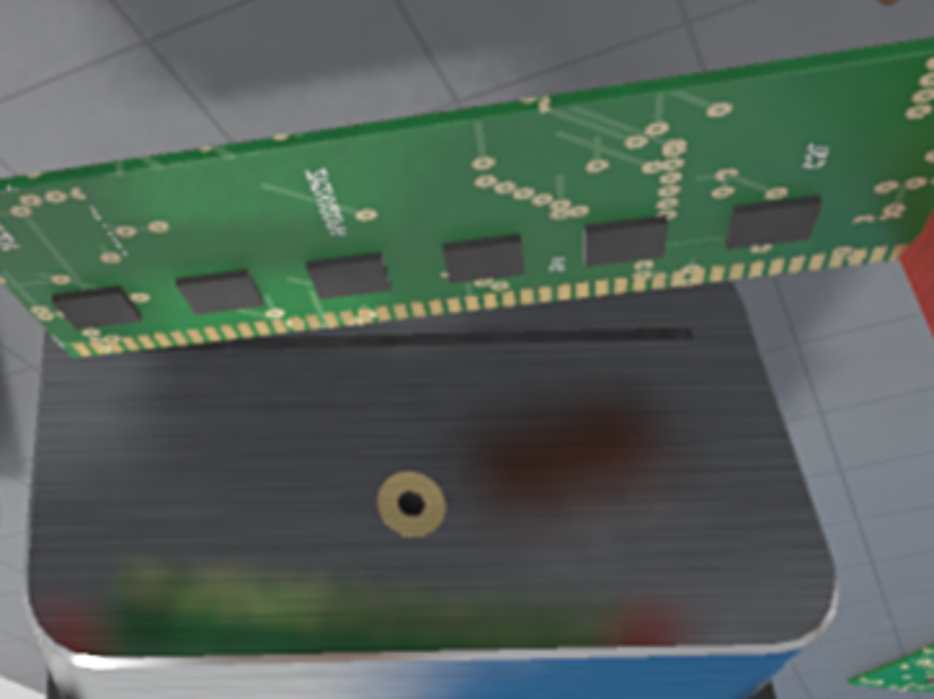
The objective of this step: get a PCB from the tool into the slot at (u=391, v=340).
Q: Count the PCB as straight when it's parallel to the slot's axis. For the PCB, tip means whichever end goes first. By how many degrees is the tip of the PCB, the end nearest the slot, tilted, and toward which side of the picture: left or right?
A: 11° to the right

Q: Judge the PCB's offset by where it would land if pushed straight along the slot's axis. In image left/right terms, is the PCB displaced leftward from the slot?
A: No

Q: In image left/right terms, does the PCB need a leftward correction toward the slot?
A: Yes

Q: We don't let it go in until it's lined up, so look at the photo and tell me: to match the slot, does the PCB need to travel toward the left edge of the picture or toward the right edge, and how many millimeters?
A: Toward the left edge, 7.9 mm

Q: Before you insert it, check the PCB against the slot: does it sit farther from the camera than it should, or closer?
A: Closer

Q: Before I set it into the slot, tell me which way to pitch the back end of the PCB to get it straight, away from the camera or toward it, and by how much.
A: Away from the camera by 11°

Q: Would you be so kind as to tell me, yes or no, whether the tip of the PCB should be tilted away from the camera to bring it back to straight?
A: No
